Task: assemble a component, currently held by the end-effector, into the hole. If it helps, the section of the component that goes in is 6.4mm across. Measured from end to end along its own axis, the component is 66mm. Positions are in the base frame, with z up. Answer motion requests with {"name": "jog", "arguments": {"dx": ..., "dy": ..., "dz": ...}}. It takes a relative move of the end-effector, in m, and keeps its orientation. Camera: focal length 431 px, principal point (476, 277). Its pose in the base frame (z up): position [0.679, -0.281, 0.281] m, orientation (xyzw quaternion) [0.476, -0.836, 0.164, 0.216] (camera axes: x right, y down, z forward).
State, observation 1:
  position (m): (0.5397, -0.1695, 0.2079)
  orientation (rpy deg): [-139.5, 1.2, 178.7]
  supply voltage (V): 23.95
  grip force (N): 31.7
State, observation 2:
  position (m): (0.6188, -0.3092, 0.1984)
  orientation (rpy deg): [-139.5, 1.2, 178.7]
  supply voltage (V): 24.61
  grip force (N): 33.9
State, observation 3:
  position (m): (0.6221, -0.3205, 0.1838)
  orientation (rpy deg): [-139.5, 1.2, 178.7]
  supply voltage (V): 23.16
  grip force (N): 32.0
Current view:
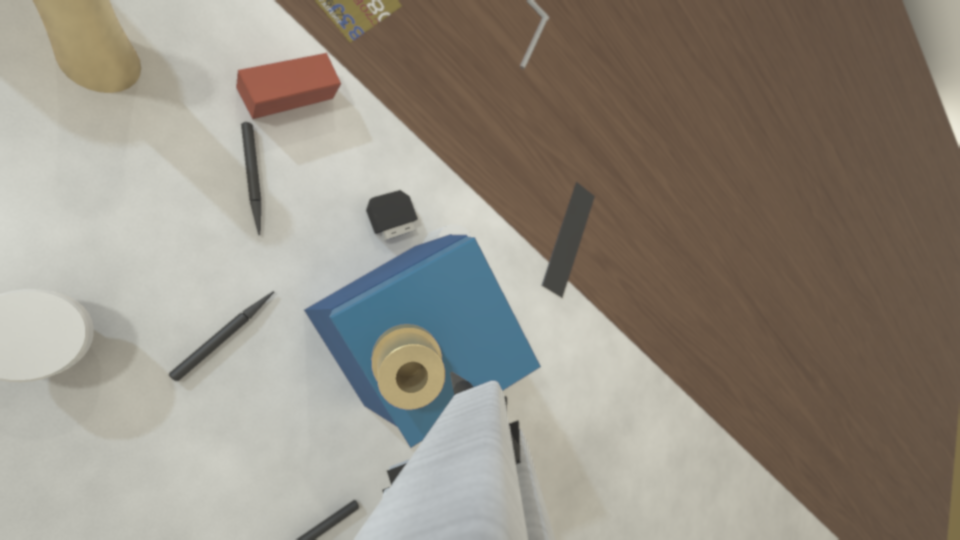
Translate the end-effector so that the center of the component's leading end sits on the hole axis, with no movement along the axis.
{"name": "jog", "arguments": {"dx": 0.0028, "dy": 0.0131, "dz": -0.0047}}
